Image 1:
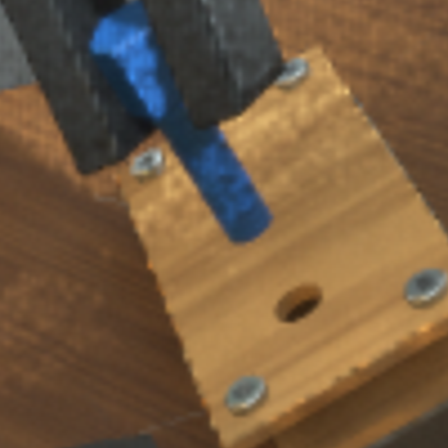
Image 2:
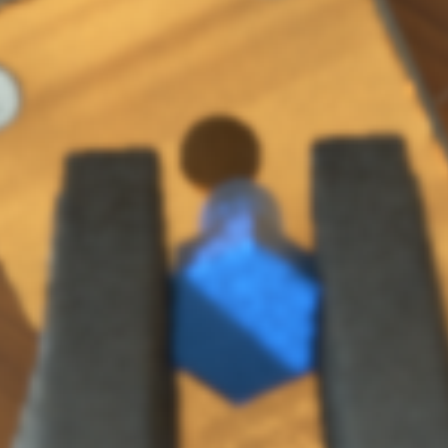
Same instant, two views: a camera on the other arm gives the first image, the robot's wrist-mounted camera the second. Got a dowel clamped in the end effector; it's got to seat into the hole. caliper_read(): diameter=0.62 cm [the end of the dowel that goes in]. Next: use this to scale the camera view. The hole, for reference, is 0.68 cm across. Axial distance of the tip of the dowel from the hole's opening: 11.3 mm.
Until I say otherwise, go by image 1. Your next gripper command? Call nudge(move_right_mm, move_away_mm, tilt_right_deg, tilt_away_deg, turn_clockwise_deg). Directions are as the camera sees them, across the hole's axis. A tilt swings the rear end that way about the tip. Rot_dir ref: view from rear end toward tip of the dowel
nudge(0.0, -3.2, 0, 1, 0)
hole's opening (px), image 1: (298, 303)
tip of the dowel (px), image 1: (250, 226)
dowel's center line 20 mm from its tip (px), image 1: (172, 101)
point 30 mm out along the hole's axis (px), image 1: (184, 120)
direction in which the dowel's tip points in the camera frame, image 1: [0.48, 0.60, 0.64]
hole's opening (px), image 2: (220, 156)
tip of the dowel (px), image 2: (241, 220)
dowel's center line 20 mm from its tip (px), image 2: (242, 282)
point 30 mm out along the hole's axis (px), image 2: (220, 237)
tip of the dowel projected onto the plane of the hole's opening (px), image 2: (240, 190)
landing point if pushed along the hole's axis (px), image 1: (290, 291)

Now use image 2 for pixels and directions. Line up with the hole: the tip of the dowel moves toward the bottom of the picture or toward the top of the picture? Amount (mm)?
2.8 mm up

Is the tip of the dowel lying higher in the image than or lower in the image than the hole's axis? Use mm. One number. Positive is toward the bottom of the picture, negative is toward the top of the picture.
+2.8

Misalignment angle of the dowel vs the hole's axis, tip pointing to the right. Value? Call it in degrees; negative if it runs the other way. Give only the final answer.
+0.4
